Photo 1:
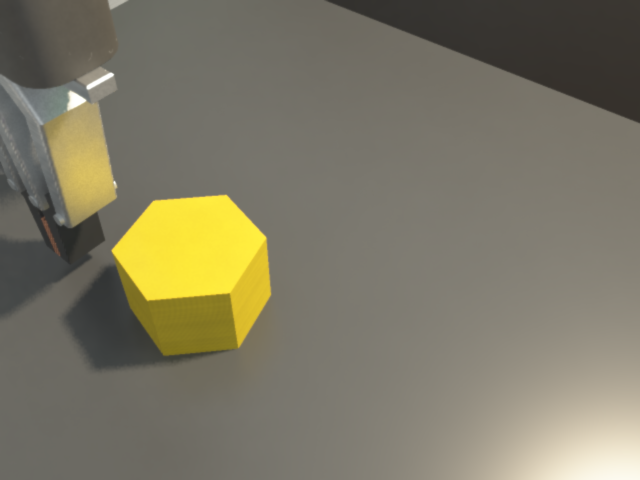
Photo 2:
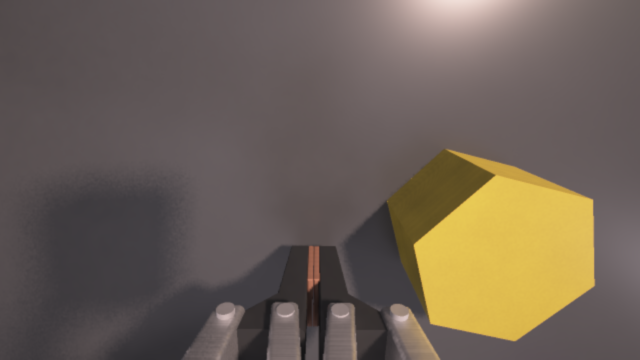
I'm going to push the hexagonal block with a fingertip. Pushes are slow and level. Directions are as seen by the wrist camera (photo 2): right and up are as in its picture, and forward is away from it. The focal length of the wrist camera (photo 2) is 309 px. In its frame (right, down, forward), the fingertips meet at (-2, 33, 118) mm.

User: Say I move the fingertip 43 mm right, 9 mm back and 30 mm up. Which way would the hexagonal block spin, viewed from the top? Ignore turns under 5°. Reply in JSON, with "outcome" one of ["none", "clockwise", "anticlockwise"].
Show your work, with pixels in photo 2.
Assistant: The push goes from (313, 266) to (434, 187).
In photo 2, it goes mostly right.
The center of mass is at (476, 237). Projected to the push's height, it's at (466, 227).
The push's line passes above the center of mass.
Pushing right, above the center of mass, turns it clockwise.
Answer: {"outcome": "clockwise"}
